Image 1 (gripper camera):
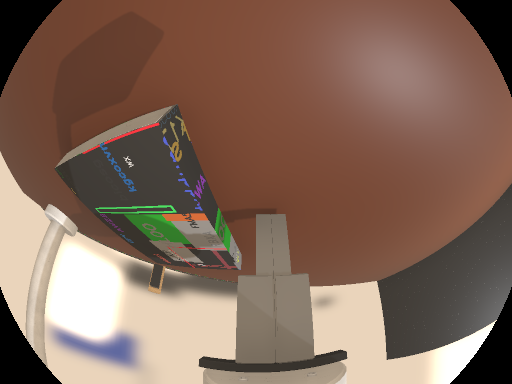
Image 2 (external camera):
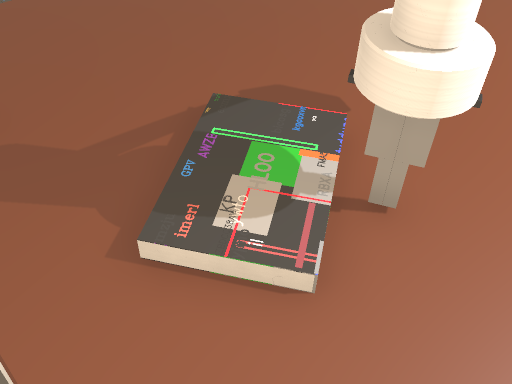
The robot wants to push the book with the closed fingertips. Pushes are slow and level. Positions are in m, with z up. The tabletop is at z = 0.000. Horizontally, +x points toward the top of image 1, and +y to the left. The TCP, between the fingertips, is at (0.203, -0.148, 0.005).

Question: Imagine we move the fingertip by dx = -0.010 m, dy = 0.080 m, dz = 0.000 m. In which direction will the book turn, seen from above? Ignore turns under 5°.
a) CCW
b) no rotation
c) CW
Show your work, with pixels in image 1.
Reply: The push goes from (270, 216) to (179, 220).
In image 1, it goes mostly left.
The center of mass is at (157, 225). Projected to the push's height, it's at (158, 221).
The push's line passes through the center of mass.
Pushing left, through the center of mass, slides it with almost no turn.
Answer: b

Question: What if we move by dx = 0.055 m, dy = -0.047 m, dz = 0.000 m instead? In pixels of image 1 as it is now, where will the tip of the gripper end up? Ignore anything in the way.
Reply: (352, 163)
